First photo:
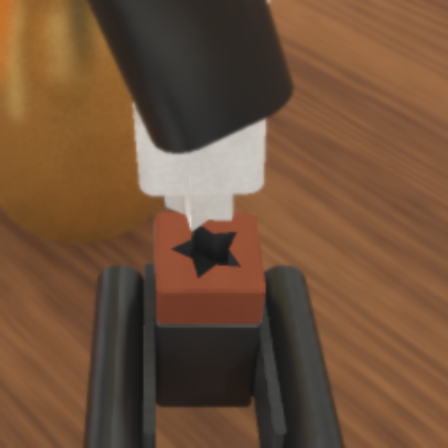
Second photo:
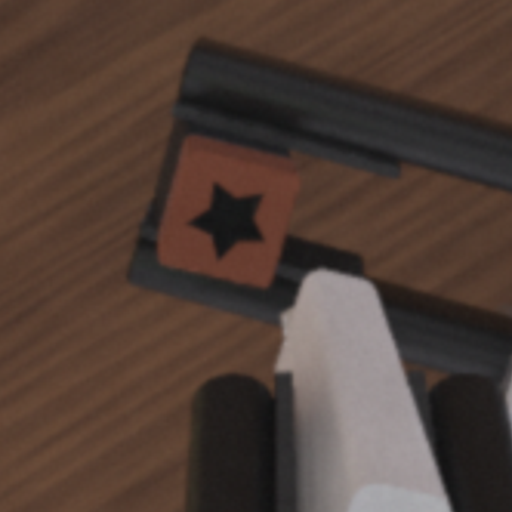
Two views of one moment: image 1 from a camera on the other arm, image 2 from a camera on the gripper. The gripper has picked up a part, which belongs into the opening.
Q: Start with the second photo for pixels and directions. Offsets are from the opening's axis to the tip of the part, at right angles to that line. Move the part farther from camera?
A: No

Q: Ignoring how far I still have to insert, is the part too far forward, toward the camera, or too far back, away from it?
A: It's too far back.

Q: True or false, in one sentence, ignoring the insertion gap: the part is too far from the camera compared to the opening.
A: True, it is too far from the camera.

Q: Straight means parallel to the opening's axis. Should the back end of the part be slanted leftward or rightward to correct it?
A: It should be slanted rightward.

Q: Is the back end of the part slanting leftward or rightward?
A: It slants leftward.

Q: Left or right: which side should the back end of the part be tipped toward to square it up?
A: Right

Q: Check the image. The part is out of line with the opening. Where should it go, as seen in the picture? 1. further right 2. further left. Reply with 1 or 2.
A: 2

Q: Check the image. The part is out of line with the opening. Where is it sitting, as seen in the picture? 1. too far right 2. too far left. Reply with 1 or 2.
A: 1

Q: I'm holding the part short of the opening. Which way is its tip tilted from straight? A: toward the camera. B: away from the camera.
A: A

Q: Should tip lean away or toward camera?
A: away
